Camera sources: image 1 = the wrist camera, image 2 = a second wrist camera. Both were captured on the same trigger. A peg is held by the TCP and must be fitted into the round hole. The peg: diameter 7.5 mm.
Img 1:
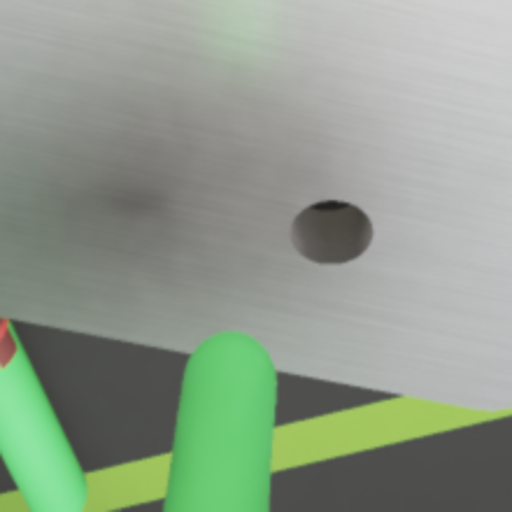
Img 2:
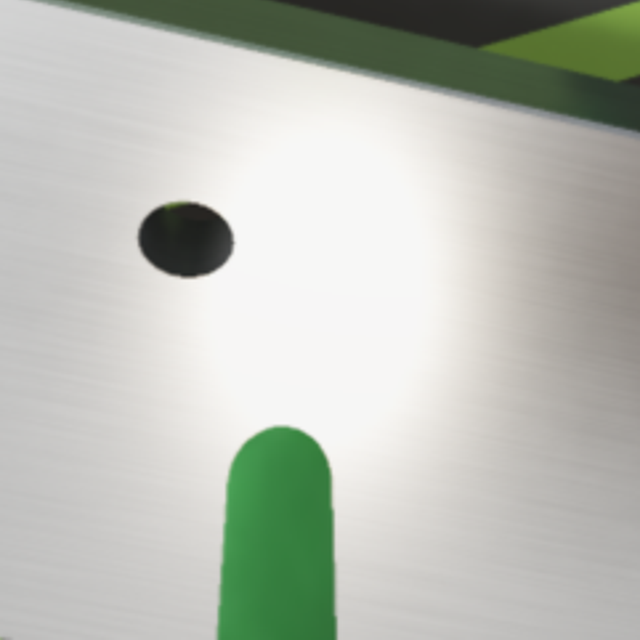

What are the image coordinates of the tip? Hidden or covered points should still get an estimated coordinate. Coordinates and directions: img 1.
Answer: [234, 344]

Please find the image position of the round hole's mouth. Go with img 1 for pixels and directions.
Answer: [331, 233]

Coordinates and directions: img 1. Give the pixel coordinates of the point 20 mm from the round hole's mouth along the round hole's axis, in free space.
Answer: [342, 410]

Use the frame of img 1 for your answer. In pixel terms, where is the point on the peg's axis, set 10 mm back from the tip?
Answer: [222, 453]

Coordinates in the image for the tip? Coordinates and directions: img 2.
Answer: [280, 440]

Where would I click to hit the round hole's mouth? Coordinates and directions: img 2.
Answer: [186, 240]

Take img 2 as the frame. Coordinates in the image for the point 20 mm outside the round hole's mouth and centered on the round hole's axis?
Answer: [145, 434]

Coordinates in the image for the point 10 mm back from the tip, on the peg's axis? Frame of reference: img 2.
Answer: [278, 563]

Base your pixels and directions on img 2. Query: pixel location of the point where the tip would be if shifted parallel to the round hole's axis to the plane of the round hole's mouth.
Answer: [295, 277]

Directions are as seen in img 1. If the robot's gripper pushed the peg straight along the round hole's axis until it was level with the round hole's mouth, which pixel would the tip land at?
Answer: [239, 201]

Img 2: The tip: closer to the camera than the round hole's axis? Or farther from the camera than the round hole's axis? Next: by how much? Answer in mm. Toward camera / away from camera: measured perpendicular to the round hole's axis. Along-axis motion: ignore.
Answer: farther, 2.5 mm

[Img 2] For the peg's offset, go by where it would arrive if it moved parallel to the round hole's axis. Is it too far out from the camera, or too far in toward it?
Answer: Too far out from the camera, 2.5 mm.

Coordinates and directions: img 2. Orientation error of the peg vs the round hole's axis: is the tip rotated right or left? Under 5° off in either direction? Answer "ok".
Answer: ok

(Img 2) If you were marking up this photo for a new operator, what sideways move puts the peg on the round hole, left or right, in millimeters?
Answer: Left, 9.6 mm

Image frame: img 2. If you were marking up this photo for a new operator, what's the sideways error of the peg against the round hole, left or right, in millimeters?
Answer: Right, 9.6 mm
